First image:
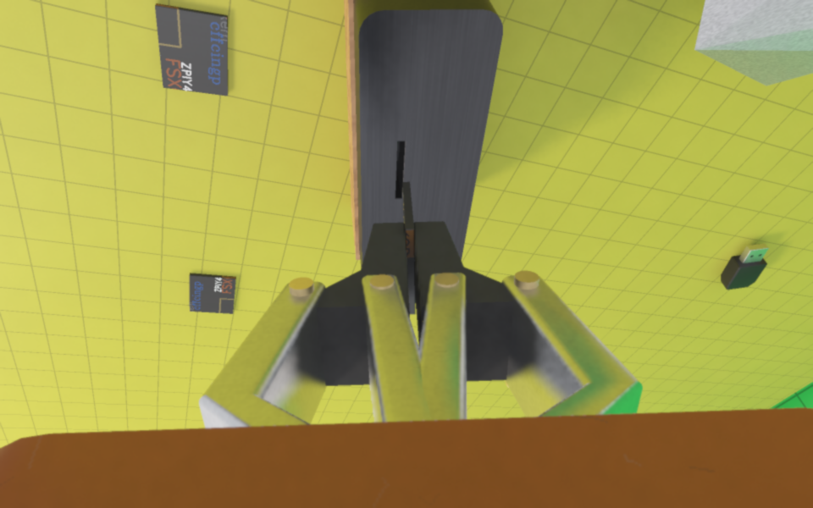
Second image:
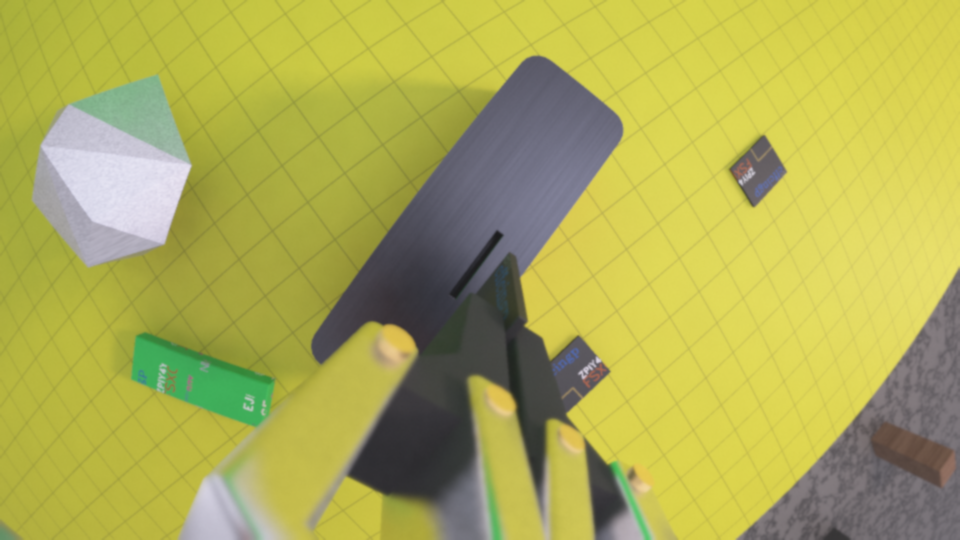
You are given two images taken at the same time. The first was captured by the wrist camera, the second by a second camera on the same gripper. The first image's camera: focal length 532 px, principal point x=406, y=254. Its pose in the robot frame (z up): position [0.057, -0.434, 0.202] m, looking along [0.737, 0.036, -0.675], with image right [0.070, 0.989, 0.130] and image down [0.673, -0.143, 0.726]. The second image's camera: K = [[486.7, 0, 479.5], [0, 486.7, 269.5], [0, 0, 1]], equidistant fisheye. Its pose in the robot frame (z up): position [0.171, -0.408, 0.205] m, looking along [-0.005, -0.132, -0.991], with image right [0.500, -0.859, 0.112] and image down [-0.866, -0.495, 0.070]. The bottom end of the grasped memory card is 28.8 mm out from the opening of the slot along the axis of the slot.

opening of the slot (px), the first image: x=400, y=171
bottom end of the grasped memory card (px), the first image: x=407, y=219
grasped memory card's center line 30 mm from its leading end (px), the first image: x=410, y=269
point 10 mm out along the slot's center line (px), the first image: x=403, y=190
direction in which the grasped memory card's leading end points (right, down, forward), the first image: [-0.03, -0.47, 0.88]
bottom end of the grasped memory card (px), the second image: x=483, y=290
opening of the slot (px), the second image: x=476, y=264
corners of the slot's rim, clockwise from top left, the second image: x=497, y=230, x=503, y=235, x=455, y=299, x=449, y=294
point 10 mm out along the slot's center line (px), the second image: x=480, y=266
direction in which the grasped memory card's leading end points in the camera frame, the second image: [0.00, -0.39, 0.92]
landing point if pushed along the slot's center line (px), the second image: x=471, y=280
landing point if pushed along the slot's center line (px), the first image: x=395, y=160
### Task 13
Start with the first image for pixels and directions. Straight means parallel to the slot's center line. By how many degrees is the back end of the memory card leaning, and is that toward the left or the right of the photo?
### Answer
3°, toward the left.
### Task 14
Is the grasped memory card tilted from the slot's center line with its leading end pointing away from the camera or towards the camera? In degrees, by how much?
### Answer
away, 20 degrees
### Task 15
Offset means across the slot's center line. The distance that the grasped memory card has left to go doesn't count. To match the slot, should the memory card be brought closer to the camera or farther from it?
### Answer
Farther
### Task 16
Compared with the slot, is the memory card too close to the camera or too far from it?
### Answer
Too close
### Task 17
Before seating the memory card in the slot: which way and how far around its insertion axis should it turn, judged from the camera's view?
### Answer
clockwise 2°
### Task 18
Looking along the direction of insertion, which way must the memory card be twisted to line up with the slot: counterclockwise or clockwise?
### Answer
clockwise
